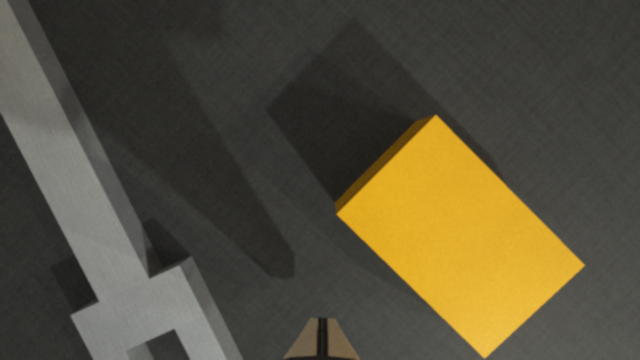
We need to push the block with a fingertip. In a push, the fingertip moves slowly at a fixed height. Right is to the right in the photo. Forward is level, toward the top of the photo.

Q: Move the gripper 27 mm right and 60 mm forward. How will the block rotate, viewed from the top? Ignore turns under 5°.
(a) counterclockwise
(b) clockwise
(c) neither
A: b

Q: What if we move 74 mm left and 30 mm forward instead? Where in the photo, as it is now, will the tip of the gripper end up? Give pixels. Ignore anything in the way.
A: (149, 260)

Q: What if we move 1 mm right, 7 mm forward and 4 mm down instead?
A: (324, 310)
